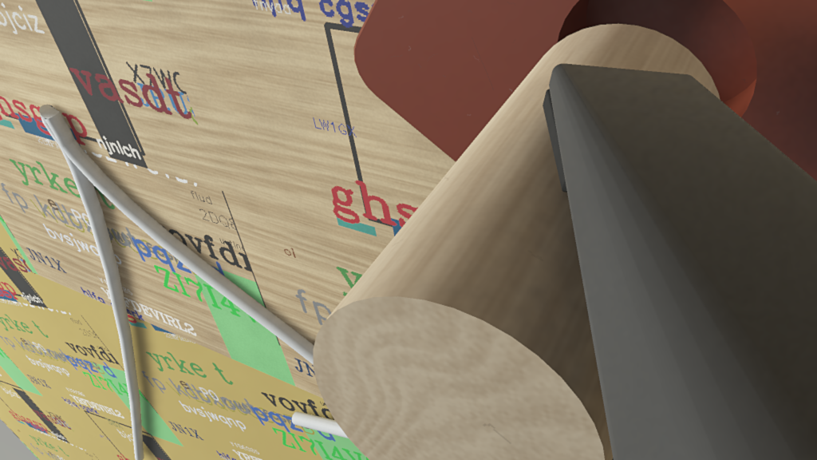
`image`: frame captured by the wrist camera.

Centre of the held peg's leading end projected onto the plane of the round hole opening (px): (649, 69)

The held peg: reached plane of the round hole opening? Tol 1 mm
No
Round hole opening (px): (649, 69)
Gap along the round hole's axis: 15.1 mm
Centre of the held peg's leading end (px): (618, 118)

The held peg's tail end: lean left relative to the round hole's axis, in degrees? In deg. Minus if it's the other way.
-2

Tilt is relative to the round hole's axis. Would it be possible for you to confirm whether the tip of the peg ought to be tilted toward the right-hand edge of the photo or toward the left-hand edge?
It ought to be tilted toward the right-hand edge.

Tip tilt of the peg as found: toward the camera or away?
As found, the tip is tilted 6° away from the camera.

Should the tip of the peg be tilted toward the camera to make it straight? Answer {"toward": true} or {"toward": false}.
{"toward": true}
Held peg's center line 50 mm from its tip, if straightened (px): (463, 360)
